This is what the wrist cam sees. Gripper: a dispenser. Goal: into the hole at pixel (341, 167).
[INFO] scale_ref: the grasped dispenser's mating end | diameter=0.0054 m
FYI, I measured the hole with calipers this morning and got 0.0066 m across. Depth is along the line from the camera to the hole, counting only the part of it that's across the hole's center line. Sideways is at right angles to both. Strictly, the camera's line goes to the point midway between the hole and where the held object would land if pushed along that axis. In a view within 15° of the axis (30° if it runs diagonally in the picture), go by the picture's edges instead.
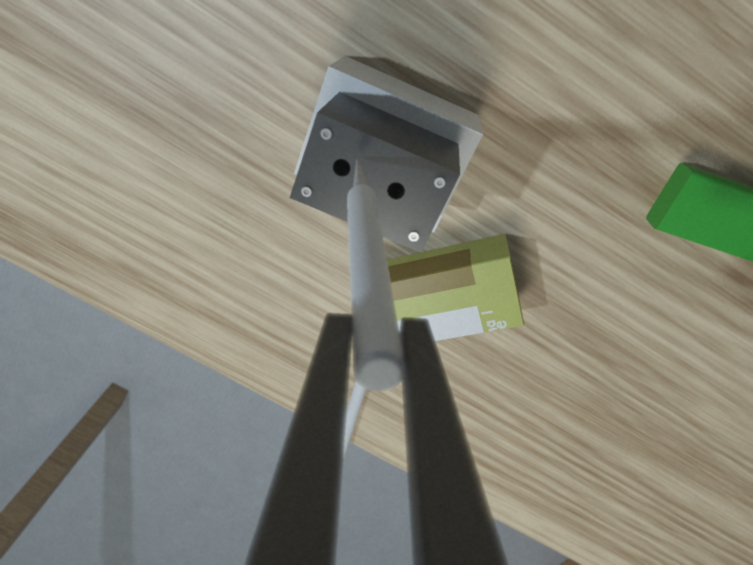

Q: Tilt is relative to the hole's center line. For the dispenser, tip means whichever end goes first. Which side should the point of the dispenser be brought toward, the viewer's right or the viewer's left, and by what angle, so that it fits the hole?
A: The viewer's right, 9.3°
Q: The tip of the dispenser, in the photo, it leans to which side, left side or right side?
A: left
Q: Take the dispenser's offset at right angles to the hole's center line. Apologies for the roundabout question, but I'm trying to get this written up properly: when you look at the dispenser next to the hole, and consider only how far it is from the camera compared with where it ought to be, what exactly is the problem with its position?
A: It's too close to the camera
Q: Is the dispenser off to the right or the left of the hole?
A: It's off to the right.
